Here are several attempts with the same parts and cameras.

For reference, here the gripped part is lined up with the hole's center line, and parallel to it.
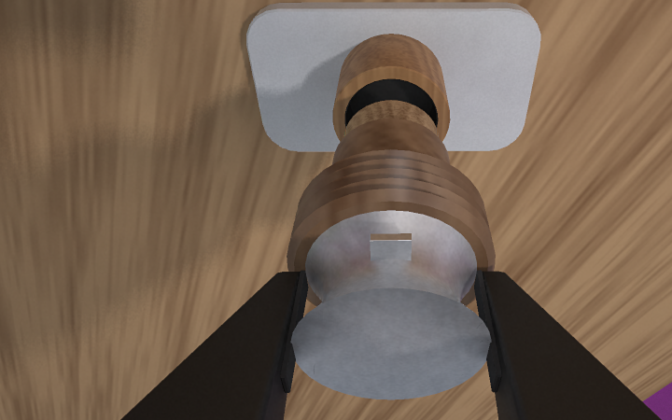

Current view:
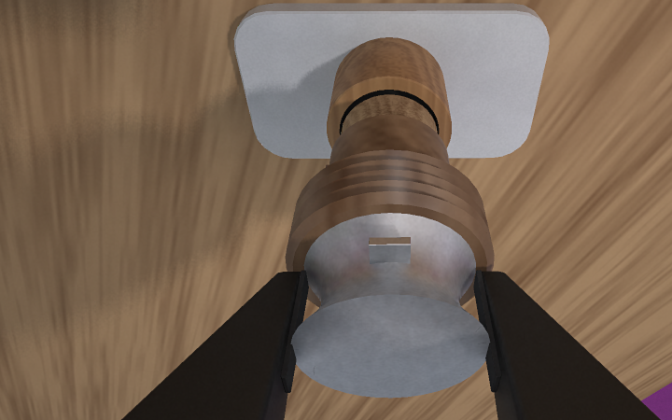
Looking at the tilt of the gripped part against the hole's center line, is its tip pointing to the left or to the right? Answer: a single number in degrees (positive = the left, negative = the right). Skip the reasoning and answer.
0
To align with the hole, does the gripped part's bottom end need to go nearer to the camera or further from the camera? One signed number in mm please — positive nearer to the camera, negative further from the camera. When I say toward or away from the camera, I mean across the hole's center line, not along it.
0.0
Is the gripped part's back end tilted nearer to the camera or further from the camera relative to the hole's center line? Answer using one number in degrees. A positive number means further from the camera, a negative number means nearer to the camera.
0
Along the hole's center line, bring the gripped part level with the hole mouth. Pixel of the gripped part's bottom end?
(389, 133)
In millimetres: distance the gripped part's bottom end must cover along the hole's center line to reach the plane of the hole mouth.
0.2 mm

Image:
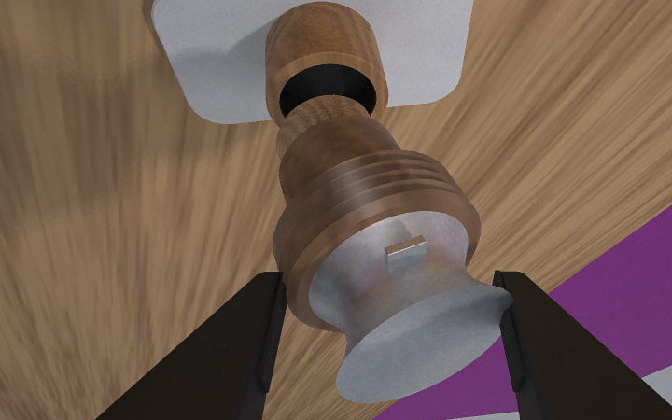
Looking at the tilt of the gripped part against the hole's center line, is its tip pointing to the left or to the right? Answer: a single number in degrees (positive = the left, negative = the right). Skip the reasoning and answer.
13
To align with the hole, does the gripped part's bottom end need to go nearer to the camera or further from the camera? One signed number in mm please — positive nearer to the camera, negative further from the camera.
-0.6
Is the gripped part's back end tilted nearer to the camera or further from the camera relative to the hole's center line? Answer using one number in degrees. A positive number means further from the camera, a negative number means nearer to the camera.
-9
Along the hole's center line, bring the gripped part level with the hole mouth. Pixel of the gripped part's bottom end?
(320, 102)
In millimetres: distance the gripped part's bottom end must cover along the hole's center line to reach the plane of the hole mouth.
13.7 mm

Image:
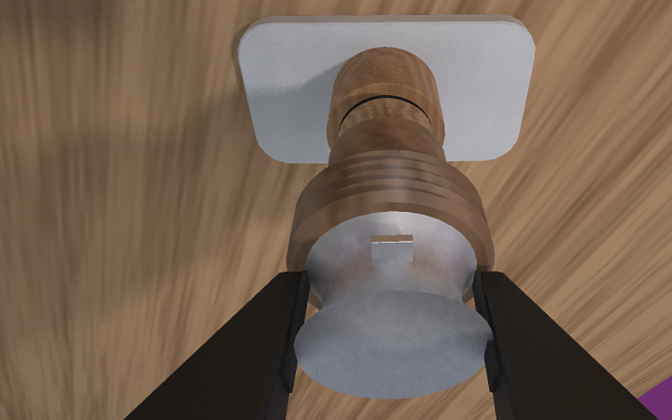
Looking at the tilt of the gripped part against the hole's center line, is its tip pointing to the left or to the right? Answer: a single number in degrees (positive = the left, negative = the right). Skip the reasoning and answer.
1
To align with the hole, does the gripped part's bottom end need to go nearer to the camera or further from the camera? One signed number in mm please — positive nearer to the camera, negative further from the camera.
-4.0
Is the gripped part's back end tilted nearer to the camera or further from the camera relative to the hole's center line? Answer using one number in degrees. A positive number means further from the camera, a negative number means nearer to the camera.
0
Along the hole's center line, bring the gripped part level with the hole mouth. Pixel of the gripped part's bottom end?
(386, 125)
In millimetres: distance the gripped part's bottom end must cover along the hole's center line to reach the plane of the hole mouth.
6.3 mm

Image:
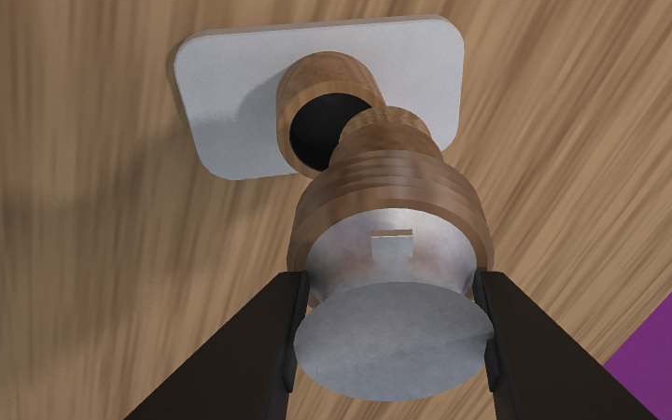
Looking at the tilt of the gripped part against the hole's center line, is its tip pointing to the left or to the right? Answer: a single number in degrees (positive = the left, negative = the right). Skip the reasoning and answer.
-10
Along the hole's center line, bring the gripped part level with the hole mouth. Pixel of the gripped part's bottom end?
(377, 125)
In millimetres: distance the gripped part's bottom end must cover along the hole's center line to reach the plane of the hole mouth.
12.6 mm

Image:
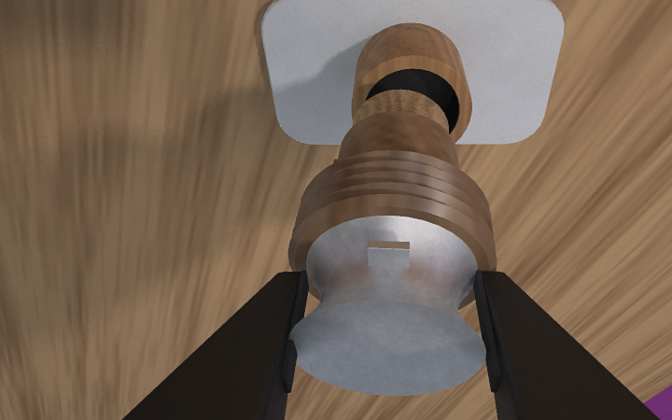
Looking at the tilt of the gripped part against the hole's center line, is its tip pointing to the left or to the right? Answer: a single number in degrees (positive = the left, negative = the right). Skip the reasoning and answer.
-3
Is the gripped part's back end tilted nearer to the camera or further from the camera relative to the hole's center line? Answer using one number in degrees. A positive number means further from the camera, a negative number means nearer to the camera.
4
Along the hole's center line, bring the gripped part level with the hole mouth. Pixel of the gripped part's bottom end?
(400, 112)
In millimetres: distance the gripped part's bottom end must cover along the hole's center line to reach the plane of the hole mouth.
8.5 mm

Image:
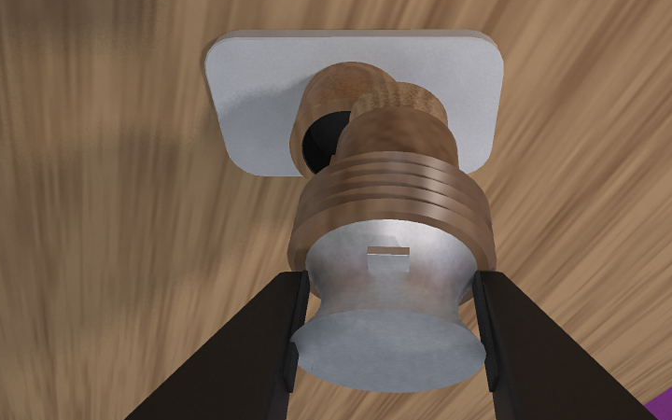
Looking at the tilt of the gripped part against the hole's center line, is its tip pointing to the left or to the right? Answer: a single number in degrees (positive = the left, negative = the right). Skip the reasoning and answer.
-2
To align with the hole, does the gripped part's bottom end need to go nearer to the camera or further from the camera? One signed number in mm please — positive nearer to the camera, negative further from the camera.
-14.2
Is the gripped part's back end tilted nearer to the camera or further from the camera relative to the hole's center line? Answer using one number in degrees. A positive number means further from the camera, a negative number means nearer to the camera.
8
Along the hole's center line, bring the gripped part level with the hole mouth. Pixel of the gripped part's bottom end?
(398, 115)
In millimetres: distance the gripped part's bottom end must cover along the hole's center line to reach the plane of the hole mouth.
3.0 mm

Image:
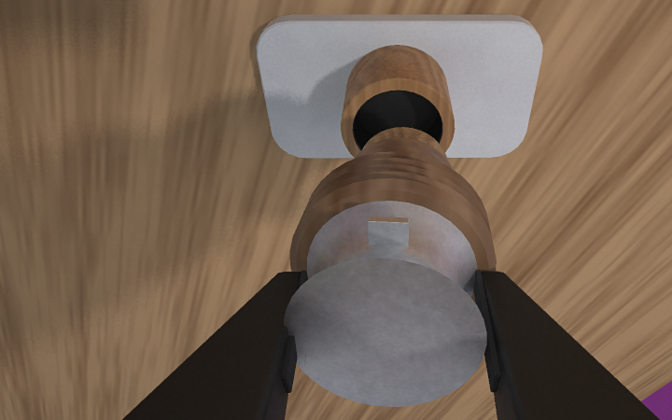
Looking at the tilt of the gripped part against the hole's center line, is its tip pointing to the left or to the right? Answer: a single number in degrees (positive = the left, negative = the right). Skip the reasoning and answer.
-4
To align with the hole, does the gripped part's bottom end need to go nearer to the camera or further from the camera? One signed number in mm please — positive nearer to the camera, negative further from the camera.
4.9
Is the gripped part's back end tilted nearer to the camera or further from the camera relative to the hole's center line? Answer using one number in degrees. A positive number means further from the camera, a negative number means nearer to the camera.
-11
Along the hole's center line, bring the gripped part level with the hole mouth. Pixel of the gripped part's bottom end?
(402, 143)
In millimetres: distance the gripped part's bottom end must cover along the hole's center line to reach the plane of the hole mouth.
13.2 mm
